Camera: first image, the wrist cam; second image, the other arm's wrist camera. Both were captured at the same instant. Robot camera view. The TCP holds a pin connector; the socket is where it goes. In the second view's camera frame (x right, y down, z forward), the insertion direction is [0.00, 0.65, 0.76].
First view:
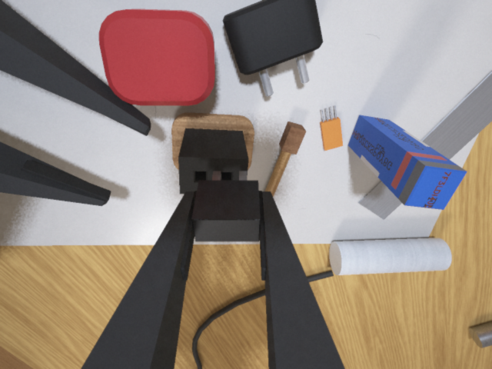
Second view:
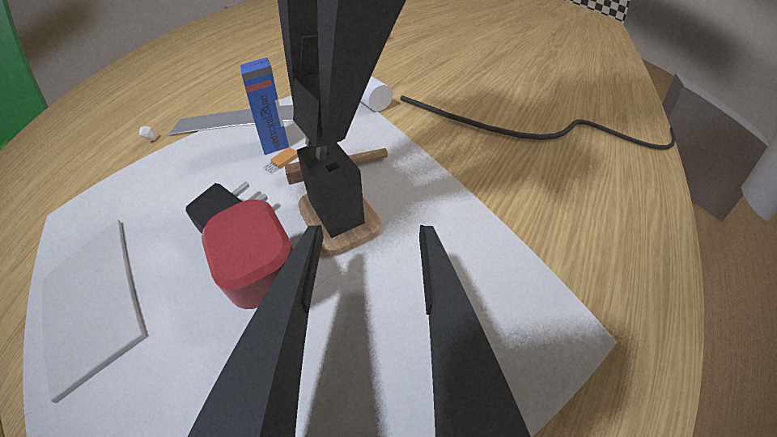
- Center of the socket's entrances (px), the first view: (213, 177)
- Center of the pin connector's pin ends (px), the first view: (230, 174)
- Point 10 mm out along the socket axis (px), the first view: (213, 188)
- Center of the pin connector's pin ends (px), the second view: (315, 151)
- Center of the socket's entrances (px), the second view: (326, 159)
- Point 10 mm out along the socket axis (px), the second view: (323, 142)
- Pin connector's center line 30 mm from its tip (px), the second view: (319, 95)
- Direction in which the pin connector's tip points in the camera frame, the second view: [-0.19, 0.66, 0.72]
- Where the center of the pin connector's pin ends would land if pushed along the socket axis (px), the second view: (315, 152)
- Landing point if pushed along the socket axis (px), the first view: (230, 173)
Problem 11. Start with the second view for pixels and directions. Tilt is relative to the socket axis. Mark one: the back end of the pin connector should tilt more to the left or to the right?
left
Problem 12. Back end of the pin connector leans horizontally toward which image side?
Right
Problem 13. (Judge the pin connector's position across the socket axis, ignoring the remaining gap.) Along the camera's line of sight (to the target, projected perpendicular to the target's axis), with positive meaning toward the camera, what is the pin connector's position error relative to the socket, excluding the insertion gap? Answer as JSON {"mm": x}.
{"mm": -6.7}
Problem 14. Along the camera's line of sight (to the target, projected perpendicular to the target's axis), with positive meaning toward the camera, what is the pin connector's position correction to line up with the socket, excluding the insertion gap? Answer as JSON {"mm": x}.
{"mm": 6.7}
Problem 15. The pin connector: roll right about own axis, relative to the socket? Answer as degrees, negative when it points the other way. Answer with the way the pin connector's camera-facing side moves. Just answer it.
+5
